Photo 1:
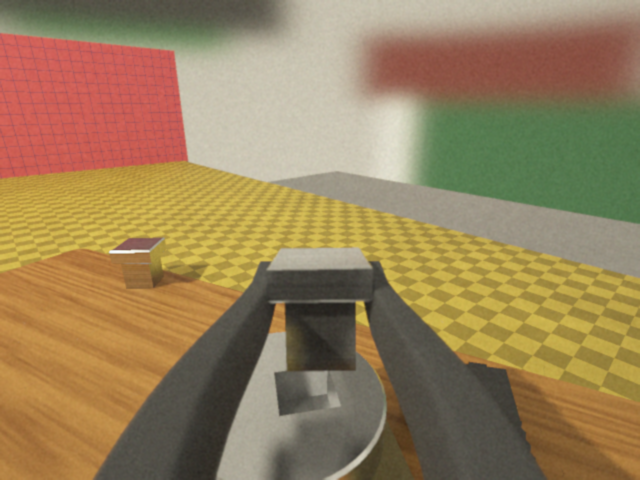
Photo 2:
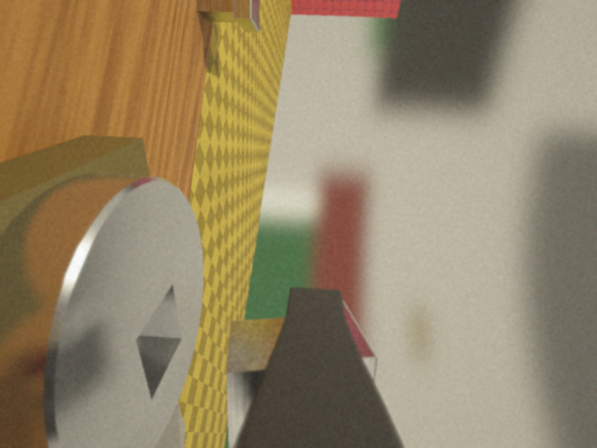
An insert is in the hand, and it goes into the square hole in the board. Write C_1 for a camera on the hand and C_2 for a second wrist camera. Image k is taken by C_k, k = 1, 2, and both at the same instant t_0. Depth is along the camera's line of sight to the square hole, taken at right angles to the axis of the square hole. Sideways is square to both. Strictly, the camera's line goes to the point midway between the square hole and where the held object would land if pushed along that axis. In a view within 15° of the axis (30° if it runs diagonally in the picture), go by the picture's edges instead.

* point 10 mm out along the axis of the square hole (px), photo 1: [305, 369]
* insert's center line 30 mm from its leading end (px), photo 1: [320, 278]
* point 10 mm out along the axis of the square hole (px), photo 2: [193, 341]
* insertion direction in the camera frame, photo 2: [-1.00, -0.05, 0.03]
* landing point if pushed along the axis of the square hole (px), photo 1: [321, 402]
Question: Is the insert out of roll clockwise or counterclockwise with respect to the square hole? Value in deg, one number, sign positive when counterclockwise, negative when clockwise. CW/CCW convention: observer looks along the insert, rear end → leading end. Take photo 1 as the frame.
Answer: -12
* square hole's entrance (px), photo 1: [305, 388]
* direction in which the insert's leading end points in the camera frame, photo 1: [0.01, 0.99, 0.15]
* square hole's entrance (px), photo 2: [162, 339]
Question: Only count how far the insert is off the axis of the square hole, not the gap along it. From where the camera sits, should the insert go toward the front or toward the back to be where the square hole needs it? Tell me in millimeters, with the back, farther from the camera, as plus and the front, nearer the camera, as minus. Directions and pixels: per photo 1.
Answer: +8 mm
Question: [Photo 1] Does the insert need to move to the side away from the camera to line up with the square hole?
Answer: Yes
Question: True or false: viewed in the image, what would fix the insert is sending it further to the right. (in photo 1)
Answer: False
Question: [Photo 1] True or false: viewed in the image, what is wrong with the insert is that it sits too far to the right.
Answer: True
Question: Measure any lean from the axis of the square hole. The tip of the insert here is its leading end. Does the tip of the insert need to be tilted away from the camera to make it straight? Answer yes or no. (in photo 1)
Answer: yes
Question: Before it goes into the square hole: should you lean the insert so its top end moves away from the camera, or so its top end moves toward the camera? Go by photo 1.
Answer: toward
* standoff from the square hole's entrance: 2.3 cm
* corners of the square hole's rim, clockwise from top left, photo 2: [172, 283], [182, 338], [151, 400], [135, 340]
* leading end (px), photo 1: [321, 354]
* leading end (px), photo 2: [229, 378]
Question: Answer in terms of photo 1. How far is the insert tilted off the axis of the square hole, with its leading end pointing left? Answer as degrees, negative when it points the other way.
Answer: -1
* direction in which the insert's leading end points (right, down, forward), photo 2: [-0.99, 0.01, -0.16]
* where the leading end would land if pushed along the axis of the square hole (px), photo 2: [152, 373]
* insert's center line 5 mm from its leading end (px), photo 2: [246, 377]
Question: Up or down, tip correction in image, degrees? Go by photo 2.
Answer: Up 8°
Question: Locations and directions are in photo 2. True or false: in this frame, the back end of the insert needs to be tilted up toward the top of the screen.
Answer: False
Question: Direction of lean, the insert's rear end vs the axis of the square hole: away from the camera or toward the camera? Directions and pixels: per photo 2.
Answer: away
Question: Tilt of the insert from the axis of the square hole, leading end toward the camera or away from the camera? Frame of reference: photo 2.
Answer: toward
